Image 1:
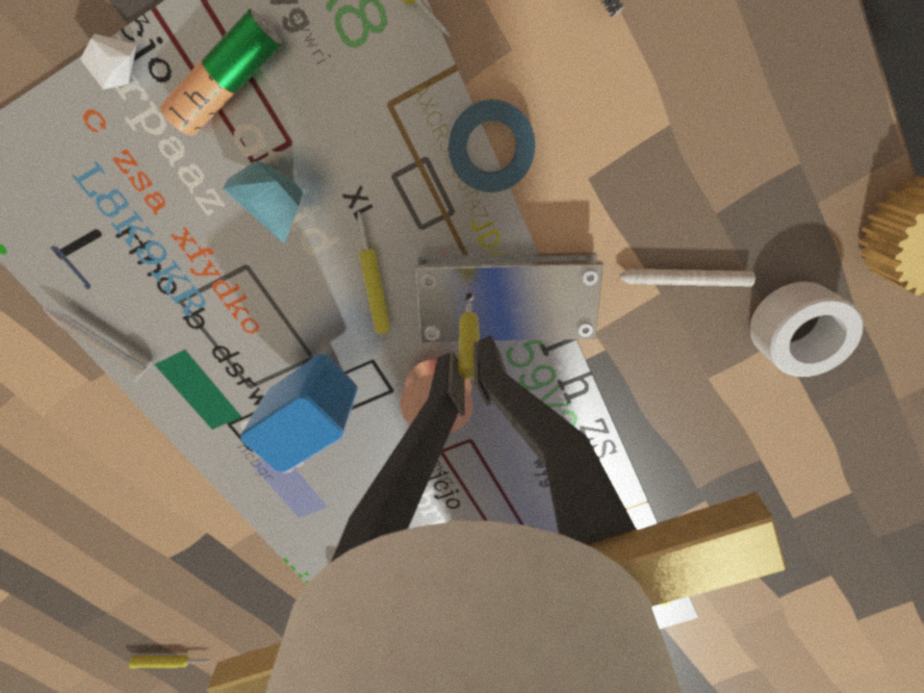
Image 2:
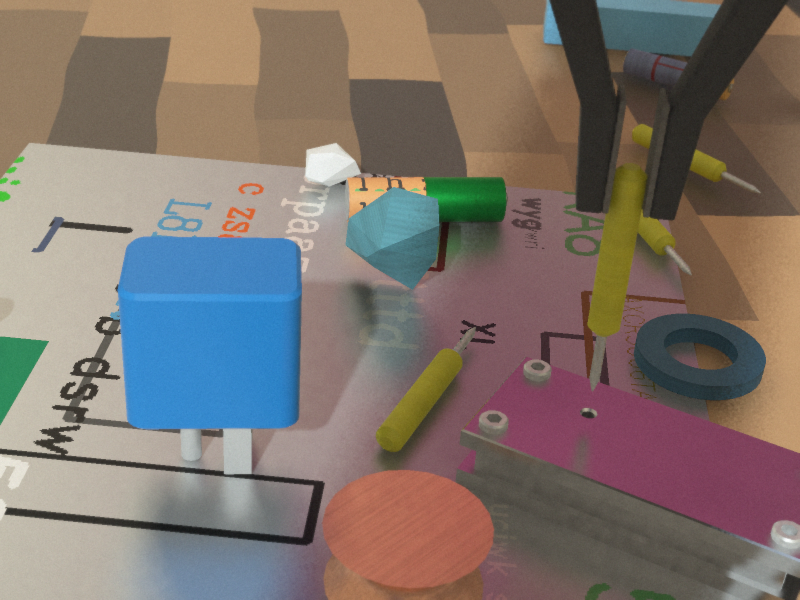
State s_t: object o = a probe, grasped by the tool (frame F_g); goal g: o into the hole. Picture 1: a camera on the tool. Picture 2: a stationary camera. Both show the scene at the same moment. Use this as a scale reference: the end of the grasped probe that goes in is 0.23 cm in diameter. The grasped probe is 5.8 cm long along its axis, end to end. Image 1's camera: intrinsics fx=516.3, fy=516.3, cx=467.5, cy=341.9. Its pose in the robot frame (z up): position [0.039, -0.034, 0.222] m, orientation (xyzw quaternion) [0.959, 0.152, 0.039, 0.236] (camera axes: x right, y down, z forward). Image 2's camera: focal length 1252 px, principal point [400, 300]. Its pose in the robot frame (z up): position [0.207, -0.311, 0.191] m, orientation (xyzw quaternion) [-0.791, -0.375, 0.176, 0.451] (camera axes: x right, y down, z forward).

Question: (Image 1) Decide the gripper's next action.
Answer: It's lined up and straight, so guide it straight in.
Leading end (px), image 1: [468, 301]
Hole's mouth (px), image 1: [469, 296]
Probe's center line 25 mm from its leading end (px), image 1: [469, 328]
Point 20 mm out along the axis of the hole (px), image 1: [469, 316]
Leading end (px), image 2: [592, 390]
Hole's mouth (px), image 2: [588, 413]
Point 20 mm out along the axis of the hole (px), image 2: [600, 342]
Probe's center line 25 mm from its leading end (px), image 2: [608, 299]
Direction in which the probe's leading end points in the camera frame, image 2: [-0.06, 0.84, 0.53]
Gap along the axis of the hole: 6.3 mm
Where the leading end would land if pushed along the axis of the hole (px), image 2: [588, 412]
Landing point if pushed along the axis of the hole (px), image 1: [468, 296]
